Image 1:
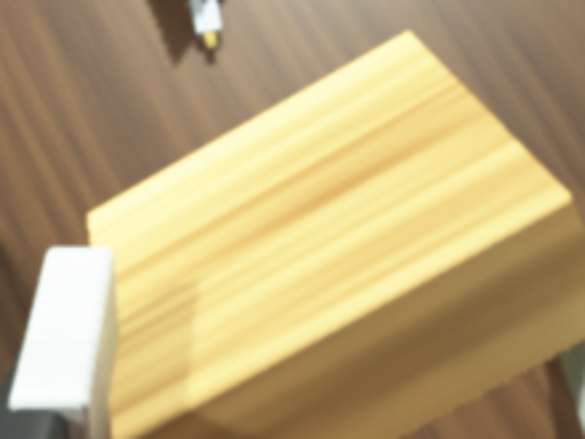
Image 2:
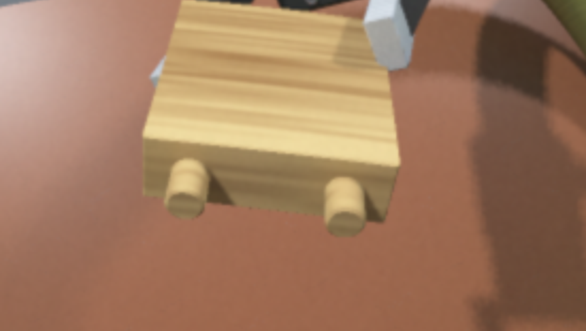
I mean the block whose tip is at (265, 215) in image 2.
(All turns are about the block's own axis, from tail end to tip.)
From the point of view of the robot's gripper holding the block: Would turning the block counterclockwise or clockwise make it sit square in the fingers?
clockwise
